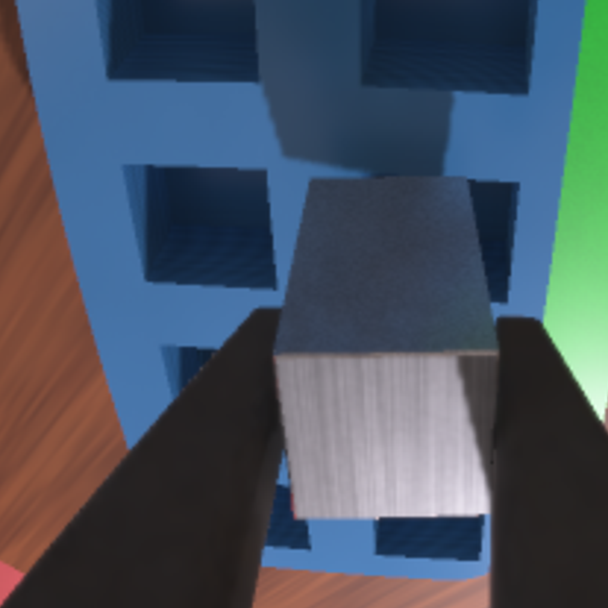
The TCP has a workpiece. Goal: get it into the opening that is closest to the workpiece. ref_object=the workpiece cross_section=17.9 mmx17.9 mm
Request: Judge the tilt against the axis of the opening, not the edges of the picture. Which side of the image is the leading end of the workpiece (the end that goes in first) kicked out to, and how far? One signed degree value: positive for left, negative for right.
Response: 4°

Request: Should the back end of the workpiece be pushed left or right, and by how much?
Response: Left, 4°

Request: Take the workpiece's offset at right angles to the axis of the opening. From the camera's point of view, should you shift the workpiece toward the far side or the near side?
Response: The far side

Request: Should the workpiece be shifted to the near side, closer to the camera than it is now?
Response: No

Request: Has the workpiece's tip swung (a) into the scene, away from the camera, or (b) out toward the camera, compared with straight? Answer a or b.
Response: a

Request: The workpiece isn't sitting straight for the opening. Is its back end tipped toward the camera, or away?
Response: Toward

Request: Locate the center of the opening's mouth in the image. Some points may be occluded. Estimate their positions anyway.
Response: (437, 241)

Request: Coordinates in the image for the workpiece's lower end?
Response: (389, 245)

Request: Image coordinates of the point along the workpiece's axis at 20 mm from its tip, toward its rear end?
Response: (389, 337)

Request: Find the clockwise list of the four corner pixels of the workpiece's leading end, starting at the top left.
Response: (310, 177), (466, 175), (463, 309), (319, 312)

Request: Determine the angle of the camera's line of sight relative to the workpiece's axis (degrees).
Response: 27

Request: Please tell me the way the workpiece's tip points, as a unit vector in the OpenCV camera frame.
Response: [-0.09, -0.49, 0.87]

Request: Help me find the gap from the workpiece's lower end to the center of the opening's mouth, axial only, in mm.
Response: 6.0

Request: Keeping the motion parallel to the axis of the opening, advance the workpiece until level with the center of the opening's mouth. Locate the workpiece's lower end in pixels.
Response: (394, 216)
